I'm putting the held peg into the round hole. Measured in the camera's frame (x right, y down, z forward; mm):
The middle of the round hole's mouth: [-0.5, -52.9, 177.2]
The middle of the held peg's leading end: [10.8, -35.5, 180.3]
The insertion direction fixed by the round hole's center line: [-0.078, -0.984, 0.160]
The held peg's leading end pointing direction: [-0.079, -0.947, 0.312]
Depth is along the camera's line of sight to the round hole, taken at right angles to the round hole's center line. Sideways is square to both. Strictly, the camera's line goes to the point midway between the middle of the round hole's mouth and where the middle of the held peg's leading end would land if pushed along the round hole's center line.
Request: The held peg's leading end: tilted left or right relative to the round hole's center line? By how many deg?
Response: 0.7° left
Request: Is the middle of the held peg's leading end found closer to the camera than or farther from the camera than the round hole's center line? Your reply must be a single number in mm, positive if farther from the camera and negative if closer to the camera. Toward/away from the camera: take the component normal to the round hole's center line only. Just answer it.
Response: 6.5
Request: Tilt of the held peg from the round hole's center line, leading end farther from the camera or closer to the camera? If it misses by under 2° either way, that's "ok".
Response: farther
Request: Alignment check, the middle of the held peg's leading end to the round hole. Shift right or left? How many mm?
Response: 9.6 mm left
